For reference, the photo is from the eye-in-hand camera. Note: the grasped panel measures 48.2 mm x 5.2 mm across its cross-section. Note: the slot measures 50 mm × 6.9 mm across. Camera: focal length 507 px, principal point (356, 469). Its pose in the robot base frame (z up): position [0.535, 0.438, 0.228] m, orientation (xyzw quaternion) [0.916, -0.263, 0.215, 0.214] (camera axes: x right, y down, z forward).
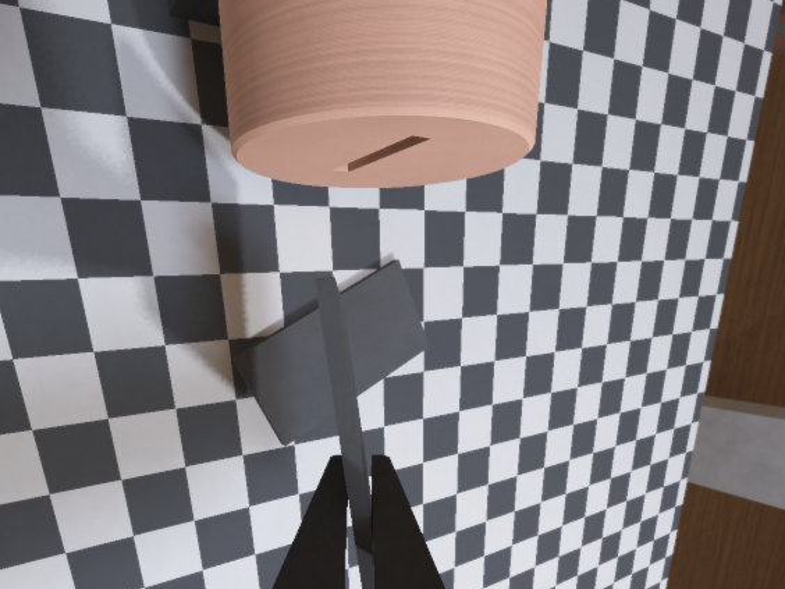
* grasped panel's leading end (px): (331, 294)
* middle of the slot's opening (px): (376, 156)
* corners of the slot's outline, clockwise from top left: (332, 170), (412, 135), (431, 138), (348, 172)
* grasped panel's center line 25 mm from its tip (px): (343, 377)
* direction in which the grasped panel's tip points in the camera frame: [-0.15, -0.98, -0.16]
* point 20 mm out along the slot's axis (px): (376, 222)
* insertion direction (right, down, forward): [-0.02, -0.94, -0.33]
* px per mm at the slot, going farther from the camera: 0.8
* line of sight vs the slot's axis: 78°
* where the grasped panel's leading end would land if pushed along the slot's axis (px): (326, 127)

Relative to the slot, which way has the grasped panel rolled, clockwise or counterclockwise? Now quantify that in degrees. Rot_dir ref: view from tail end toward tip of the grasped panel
31° counterclockwise

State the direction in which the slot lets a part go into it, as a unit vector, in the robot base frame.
[0.43, 0.90, 0.00]

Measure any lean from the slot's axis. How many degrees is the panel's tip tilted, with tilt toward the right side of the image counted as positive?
-7°

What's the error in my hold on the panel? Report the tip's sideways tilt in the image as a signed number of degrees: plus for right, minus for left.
-7°

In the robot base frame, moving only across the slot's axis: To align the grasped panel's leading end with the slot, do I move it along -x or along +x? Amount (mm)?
26 mm +x

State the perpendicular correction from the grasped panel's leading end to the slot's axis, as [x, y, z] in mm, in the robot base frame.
[26.5, -12.8, -20.7]

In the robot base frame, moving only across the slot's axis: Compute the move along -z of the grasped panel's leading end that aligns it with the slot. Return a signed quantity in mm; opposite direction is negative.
+21

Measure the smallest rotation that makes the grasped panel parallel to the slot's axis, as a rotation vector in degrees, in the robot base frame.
[11, -5, -1]

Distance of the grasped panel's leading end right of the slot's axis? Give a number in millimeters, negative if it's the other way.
-15

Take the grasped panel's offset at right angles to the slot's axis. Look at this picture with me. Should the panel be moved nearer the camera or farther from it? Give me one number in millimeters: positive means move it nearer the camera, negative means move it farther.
-33 mm

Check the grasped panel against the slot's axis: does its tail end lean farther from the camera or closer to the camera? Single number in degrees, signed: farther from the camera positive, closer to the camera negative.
-10

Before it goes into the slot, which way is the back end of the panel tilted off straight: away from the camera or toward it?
The back end is tilted 10° toward the camera.
